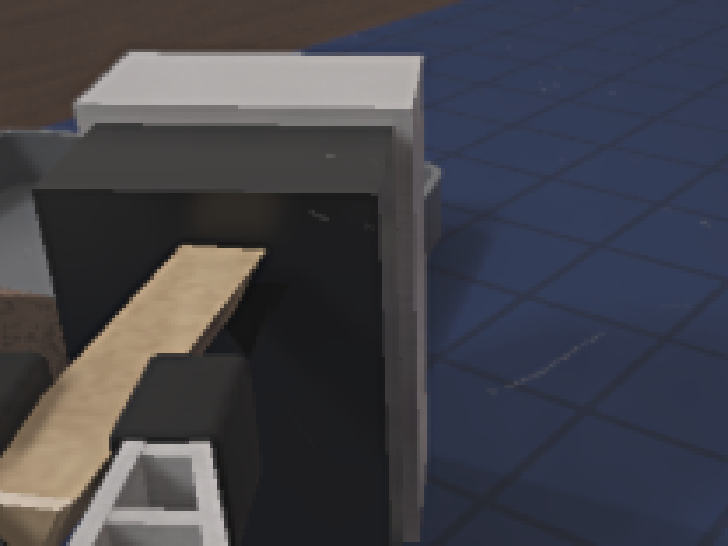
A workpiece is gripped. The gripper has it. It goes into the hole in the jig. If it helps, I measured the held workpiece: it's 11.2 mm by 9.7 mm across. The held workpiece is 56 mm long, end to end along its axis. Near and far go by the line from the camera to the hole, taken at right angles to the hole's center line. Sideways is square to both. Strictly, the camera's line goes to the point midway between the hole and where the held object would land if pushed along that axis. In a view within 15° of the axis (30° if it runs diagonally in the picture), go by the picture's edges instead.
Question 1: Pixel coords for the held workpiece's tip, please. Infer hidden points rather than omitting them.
(228, 268)

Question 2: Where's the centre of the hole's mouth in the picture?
(242, 308)

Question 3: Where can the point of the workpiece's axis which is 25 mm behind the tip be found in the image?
(154, 359)

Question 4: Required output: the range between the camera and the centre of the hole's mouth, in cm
15.2 cm

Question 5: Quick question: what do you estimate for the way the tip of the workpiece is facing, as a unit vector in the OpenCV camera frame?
[0.16, -0.53, 0.83]

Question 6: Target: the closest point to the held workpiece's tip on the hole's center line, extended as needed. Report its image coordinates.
(240, 315)

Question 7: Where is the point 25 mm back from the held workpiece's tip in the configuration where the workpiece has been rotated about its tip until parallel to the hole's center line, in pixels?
(184, 361)

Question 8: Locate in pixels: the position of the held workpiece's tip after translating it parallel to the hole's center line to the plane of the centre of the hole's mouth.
(231, 262)

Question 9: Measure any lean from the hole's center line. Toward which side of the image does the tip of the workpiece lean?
Right

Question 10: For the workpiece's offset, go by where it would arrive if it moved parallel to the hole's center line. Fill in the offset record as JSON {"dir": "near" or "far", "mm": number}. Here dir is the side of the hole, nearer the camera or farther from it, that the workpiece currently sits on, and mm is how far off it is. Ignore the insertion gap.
{"dir": "near", "mm": 6}

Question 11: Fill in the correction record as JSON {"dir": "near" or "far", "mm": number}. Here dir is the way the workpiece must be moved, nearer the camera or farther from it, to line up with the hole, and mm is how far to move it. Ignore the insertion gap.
{"dir": "far", "mm": 6}

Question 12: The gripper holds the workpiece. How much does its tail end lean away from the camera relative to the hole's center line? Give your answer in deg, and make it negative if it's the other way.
+3.7
